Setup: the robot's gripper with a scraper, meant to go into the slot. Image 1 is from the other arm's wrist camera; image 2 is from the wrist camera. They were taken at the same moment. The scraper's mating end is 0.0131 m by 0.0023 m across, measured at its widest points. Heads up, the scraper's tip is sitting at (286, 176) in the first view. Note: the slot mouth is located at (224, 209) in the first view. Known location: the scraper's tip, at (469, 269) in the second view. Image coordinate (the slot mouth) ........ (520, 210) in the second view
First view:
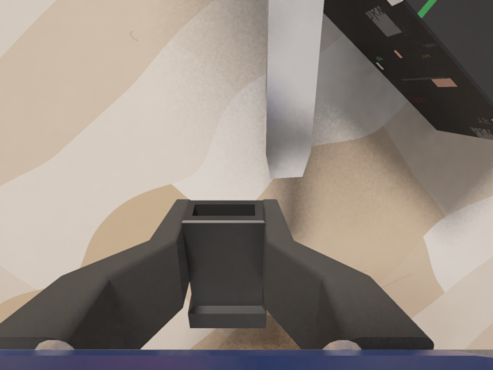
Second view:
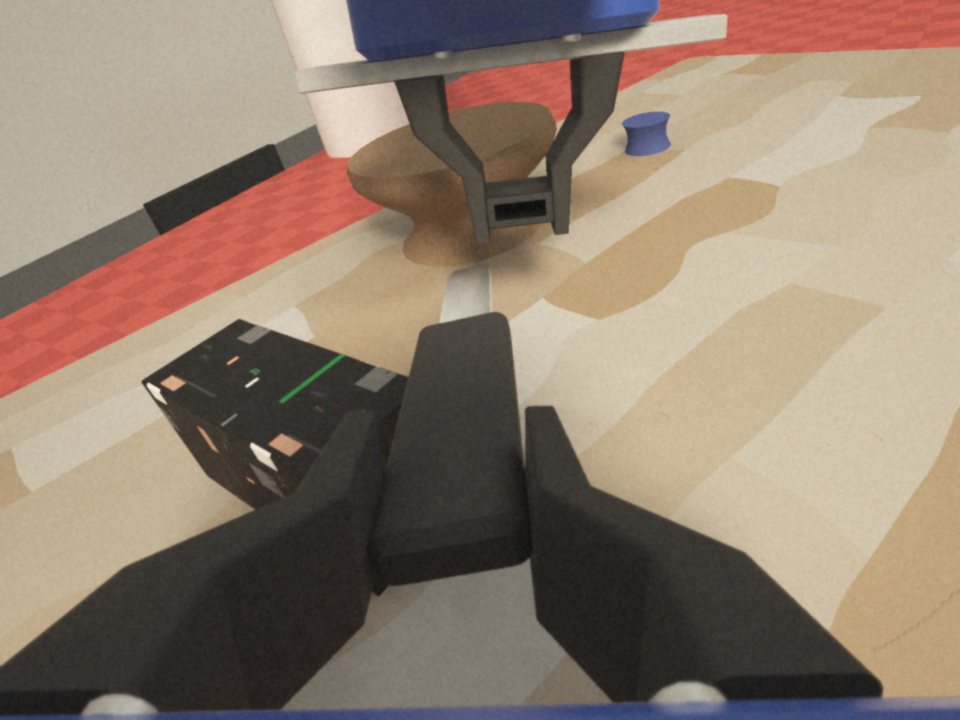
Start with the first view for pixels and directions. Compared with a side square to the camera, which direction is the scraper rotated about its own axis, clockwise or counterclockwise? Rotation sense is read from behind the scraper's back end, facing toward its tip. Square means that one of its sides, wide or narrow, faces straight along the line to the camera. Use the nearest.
Counterclockwise

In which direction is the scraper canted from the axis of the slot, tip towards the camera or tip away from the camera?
Towards

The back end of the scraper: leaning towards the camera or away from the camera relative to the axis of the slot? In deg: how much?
Away, 5 deg

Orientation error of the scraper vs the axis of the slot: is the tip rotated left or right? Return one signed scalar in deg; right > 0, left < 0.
+1

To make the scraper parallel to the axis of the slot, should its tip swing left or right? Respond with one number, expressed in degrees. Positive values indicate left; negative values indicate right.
+1

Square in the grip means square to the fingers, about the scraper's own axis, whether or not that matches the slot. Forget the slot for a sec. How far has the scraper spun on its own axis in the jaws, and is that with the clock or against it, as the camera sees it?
11 degrees against the clock

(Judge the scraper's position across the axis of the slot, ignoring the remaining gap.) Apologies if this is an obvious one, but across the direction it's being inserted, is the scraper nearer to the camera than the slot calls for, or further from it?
further

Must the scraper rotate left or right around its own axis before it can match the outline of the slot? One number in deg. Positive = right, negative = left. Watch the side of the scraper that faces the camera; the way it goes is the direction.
-7
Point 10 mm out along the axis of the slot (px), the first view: (222, 175)
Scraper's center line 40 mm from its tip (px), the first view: (293, 27)
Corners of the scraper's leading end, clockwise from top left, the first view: (269, 176), (301, 175), (302, 176), (270, 178)
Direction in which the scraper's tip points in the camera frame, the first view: [0.01, 0.90, 0.44]
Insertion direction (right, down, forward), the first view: [0.00, 0.85, 0.52]
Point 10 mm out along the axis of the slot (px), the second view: (521, 214)
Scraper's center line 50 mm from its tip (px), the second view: (465, 331)
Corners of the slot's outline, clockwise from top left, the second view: (493, 204), (545, 198), (546, 215), (495, 221)
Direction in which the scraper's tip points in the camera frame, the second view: [0.01, -0.44, 0.90]
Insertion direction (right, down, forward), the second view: [0.03, -0.36, 0.93]
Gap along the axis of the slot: 0.03 cm
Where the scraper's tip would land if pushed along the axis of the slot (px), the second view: (469, 269)
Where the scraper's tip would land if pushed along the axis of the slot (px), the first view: (286, 177)

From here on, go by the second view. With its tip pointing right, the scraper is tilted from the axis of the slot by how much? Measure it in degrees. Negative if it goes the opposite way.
-1

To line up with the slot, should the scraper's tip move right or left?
Right
